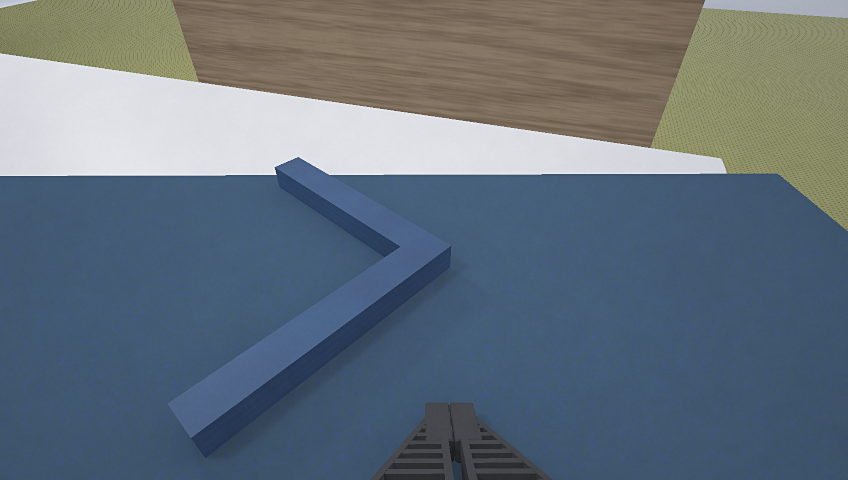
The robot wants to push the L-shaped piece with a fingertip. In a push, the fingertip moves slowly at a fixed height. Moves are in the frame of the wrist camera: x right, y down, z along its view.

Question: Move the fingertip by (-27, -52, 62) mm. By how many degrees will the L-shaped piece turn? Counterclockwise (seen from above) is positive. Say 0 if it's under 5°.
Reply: 9
